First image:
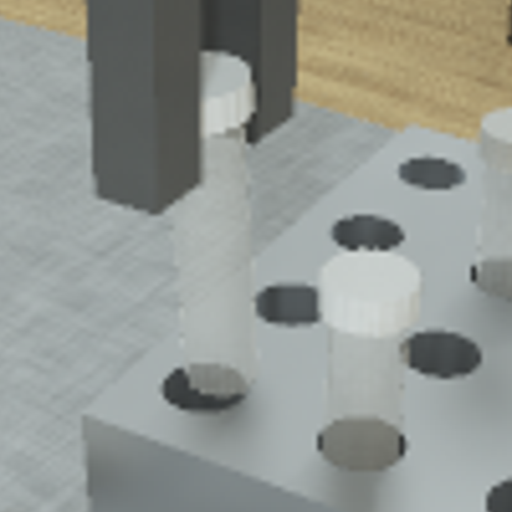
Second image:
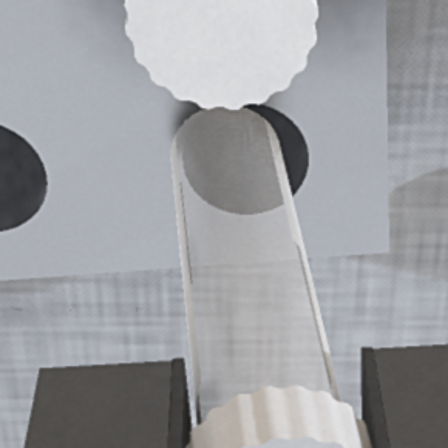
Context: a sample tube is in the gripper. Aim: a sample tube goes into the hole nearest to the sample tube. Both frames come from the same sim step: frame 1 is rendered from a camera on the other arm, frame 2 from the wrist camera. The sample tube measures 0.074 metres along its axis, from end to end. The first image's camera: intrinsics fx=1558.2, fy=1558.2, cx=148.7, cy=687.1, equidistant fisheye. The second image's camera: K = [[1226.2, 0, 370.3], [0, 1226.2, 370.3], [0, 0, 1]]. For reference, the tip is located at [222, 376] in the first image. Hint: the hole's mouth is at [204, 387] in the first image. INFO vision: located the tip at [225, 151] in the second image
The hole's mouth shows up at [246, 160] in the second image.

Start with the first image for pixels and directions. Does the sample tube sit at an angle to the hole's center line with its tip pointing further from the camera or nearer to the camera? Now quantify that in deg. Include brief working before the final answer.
If it were straight, the sample tube would be seen about 54° from end-on
It's seen about 51° from end-on
Its back end leans 54 - 51 = 3° nearer to the camera, so its tip points further from the camera
Answer: Further, 3°
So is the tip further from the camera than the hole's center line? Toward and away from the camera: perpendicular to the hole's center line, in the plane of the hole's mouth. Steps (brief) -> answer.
The first image: tip at [222, 376], hole at [204, 387]
The second image: tip at [225, 151], hole at [246, 160]
Let g be the gap along the axis, d the offset away from the first image's camera, and s the offset to the right in the first image
s ≈ 3.9 mm
In the first image it looks 2.3 mm out along the axis: 0.81 g + 0.59 d = 2.3
In the second image it looks -3.0 mm across the axis (right is positive): -0.82 d - 0.58 s = -3.0
Solving: g = 2.2 mm, d = 0.9 mm
Answer: Yes
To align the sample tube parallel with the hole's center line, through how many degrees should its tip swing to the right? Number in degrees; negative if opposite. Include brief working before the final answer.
Tip at [222, 376]
50 mm back along its center line: [207, 181]
If it were straight, that would be at [218, 173]
The difference has a component of 11.1 px to the left
At about 5.1 px/mm, that's 11.1 / 5.1 = 2.2 mm
Its back end leans asin(2.2 / 50) = 3° that way, so its tip points to the right
Answer: -3
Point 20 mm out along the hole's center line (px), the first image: [202, 310]
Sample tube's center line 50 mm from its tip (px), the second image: [261, 363]
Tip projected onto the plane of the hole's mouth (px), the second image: [225, 144]
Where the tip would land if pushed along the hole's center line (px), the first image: [222, 384]
